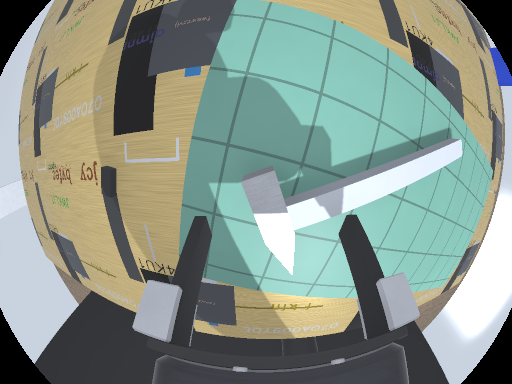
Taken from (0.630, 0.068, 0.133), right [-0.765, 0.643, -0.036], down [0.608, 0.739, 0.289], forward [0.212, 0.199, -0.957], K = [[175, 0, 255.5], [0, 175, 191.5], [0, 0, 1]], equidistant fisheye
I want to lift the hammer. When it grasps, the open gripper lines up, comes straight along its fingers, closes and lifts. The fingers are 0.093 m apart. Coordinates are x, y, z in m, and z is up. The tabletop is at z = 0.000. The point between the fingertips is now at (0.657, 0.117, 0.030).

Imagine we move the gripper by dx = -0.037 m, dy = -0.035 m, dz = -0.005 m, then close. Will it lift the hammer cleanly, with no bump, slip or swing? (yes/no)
no
